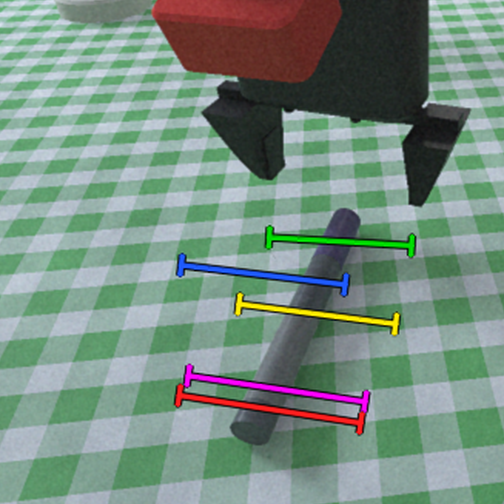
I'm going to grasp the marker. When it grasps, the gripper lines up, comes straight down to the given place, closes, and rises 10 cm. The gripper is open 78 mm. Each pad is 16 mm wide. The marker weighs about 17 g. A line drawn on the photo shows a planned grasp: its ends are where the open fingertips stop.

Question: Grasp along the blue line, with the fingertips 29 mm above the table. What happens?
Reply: The fingers miss it, and close on air.
